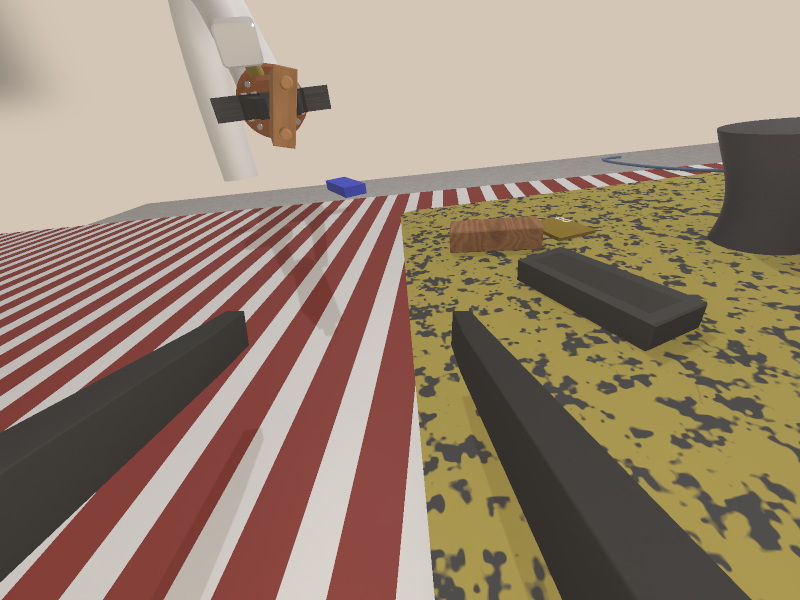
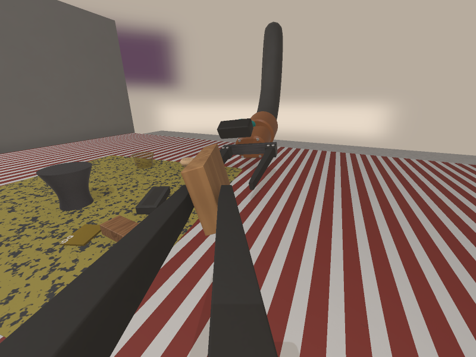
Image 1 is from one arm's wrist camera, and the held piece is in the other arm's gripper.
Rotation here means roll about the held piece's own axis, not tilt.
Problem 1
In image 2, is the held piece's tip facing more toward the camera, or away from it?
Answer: Away
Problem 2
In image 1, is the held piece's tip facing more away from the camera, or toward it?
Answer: Toward
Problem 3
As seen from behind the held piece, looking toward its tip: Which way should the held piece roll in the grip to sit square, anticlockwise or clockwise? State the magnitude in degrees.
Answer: Clockwise, 16°
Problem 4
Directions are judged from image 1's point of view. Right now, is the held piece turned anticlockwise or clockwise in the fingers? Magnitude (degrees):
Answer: Clockwise, 16°
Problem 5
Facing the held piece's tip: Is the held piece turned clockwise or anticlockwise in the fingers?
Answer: Clockwise
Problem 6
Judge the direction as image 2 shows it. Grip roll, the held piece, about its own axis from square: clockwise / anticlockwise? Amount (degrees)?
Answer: Anticlockwise, 16°
